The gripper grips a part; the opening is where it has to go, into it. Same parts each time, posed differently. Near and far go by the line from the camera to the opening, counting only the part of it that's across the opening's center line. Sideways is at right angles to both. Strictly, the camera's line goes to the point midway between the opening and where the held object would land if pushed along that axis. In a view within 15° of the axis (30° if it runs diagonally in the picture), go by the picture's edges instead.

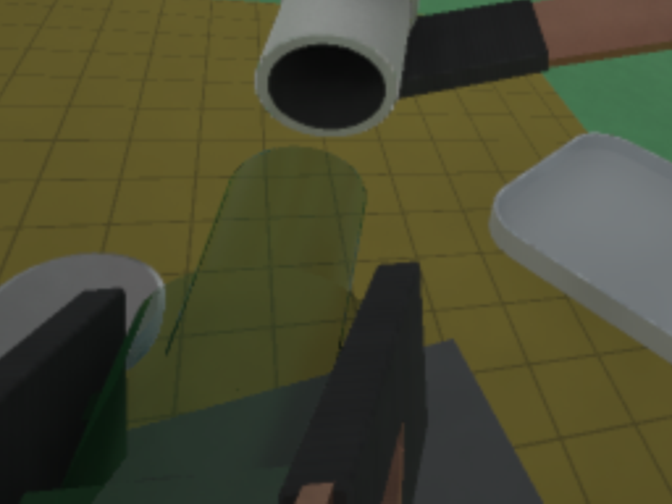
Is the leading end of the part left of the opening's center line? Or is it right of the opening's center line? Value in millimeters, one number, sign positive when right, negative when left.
0.0
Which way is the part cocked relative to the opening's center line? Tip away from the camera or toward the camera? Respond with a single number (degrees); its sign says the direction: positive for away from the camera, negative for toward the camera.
0.0
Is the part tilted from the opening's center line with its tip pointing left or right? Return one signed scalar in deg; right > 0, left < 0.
0.0

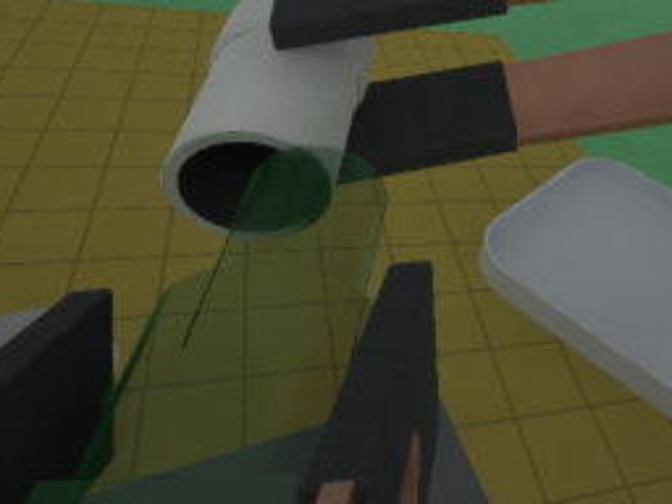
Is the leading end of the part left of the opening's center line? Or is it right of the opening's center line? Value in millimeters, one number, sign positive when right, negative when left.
11.9
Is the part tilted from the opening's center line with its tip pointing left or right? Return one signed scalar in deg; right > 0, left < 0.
2.6

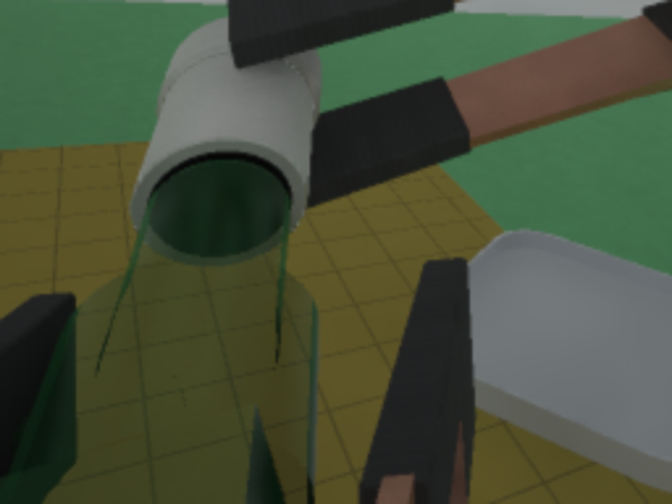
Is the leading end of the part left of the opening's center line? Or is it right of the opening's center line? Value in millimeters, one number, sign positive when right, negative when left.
0.0
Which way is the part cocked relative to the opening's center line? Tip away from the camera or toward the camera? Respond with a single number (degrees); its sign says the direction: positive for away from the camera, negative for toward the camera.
-0.1
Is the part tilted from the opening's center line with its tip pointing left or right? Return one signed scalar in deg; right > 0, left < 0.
-0.3

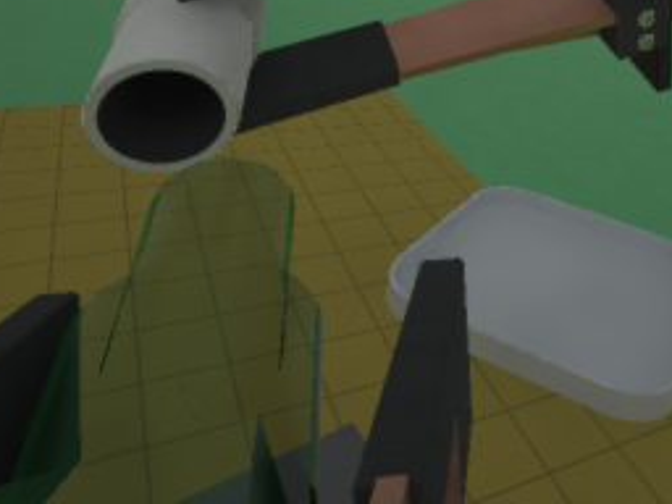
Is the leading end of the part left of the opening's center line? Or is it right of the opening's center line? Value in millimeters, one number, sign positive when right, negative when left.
14.5
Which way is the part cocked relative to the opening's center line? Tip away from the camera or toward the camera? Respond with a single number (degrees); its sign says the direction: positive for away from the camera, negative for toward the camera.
0.0
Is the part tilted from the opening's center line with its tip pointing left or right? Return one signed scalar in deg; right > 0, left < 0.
-0.1

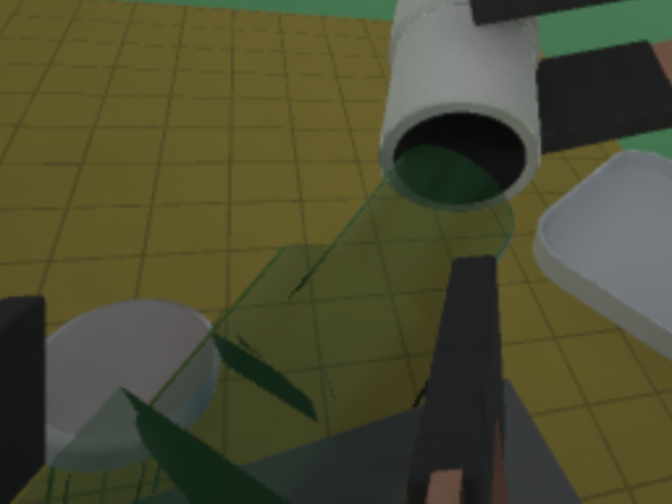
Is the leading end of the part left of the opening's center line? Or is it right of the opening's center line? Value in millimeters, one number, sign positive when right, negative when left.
-0.3
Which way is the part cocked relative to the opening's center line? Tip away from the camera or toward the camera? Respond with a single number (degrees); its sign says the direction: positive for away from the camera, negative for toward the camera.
-4.1
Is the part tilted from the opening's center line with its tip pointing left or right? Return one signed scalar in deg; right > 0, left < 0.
29.6

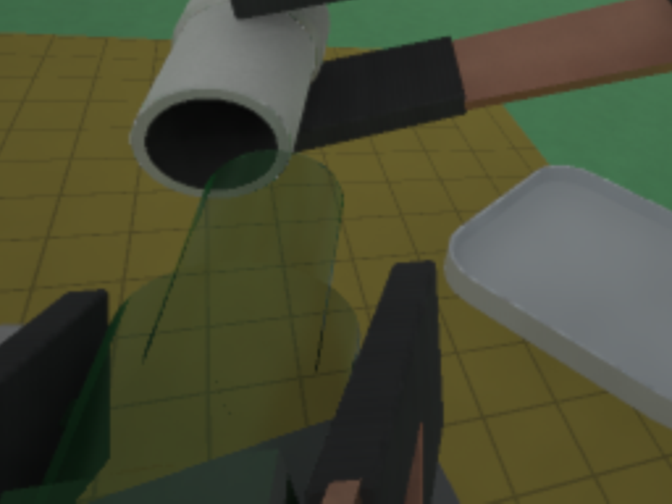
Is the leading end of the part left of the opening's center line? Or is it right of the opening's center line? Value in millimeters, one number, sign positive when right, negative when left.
13.2
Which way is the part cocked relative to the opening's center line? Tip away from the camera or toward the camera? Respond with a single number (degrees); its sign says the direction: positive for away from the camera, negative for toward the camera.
0.1
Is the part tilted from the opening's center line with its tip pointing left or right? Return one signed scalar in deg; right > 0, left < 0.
0.0

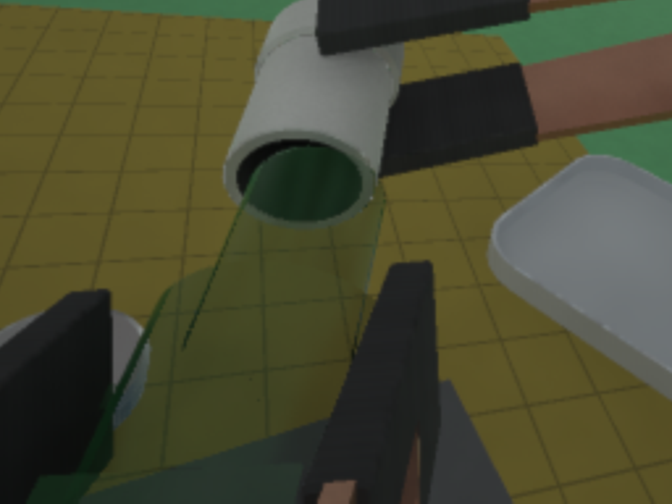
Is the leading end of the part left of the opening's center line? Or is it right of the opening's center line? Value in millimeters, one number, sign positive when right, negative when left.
3.7
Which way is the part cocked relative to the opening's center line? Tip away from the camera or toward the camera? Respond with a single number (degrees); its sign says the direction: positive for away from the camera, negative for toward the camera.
0.6
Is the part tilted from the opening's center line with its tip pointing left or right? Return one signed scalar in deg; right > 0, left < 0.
2.9
